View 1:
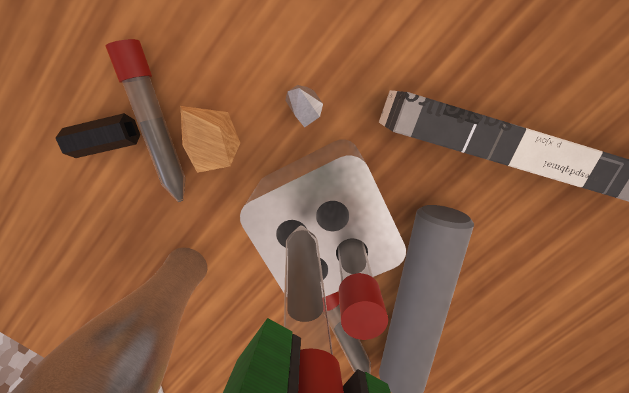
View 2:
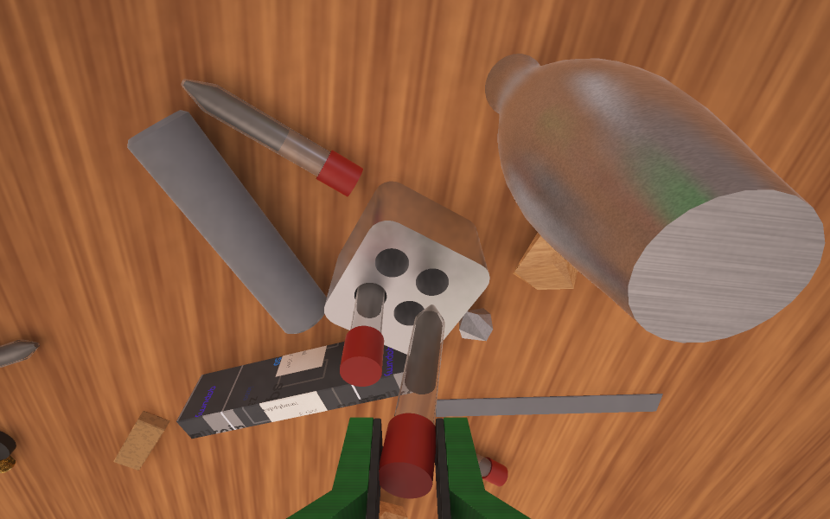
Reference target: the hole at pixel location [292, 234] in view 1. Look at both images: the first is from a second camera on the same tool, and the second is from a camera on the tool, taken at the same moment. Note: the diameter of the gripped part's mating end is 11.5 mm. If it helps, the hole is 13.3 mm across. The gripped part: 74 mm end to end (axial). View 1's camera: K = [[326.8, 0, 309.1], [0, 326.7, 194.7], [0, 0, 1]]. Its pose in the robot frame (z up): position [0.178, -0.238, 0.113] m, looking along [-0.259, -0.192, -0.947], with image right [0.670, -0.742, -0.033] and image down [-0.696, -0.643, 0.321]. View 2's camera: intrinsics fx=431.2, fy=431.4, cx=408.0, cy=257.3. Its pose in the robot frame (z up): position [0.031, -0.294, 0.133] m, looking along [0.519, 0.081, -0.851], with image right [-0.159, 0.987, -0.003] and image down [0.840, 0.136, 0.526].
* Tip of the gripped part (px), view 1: (301, 228)
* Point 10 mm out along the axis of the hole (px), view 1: (290, 246)
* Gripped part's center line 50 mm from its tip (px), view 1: (306, 335)
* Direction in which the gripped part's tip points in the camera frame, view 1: [-0.05, -0.43, 0.90]
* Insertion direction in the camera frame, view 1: [0.03, -0.32, 0.95]
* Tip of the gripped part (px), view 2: (432, 307)
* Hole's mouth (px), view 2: (432, 282)
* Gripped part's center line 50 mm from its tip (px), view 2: (416, 405)
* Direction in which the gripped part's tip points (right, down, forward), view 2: [0.14, -0.47, 0.87]
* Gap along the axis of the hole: 7 mm
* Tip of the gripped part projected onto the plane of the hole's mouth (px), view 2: (431, 296)
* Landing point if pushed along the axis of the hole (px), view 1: (302, 221)
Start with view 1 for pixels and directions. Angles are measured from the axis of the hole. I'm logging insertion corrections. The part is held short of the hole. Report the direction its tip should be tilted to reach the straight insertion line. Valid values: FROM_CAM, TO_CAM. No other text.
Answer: FROM_CAM
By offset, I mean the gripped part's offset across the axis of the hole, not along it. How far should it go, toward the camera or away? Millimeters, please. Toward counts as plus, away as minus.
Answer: -7 mm
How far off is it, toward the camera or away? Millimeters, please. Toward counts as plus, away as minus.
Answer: +7 mm
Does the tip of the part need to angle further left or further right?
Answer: Further right
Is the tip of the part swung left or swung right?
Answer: It's swung left.
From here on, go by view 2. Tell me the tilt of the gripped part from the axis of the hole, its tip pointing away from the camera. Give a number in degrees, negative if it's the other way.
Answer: 4
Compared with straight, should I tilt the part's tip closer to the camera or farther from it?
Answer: Closer to the camera.
